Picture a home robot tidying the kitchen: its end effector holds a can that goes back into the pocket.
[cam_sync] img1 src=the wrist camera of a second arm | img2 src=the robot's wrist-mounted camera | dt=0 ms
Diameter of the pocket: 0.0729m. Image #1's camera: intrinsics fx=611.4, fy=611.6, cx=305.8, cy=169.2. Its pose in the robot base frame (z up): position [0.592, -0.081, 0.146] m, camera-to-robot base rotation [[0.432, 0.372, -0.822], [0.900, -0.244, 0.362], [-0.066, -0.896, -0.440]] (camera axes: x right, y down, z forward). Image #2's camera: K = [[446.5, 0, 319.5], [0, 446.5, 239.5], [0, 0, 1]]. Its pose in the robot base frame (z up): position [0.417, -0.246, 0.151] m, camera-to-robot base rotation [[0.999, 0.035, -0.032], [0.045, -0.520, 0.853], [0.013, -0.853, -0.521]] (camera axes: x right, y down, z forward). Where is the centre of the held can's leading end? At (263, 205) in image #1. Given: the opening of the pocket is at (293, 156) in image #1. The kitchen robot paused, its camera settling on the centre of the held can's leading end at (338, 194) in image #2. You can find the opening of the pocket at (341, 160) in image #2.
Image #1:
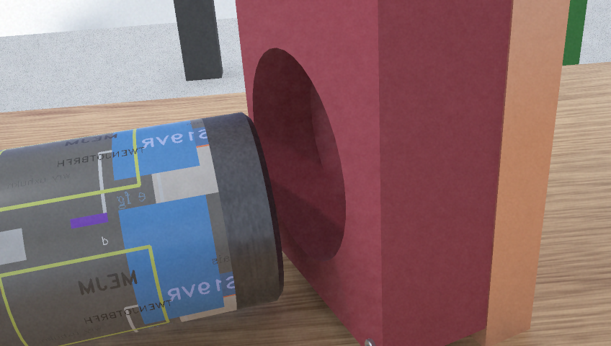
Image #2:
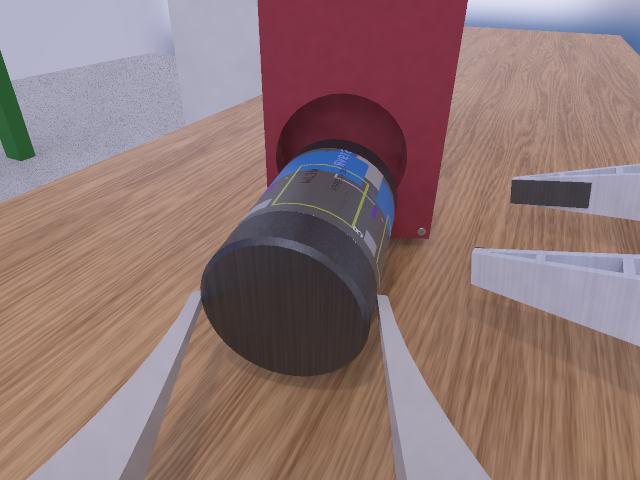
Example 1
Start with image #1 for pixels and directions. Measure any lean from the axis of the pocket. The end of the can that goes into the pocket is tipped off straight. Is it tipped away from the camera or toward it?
toward
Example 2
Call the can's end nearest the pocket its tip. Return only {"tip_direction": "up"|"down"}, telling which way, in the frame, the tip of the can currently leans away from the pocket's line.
{"tip_direction": "down"}
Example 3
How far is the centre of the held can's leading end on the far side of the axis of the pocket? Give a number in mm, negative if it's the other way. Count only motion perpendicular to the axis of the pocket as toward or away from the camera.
+7.9
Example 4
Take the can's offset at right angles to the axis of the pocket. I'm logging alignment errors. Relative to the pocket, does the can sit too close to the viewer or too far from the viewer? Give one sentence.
It sits too far from the viewer.
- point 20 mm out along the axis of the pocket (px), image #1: (237, 171)
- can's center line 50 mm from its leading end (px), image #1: (112, 233)
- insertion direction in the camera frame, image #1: [0.90, -0.24, 0.36]
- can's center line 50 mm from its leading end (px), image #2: (316, 241)
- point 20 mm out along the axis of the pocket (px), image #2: (340, 174)
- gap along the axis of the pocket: 12.2 mm
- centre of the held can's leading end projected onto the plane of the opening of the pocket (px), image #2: (338, 185)
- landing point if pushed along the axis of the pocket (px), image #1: (295, 195)
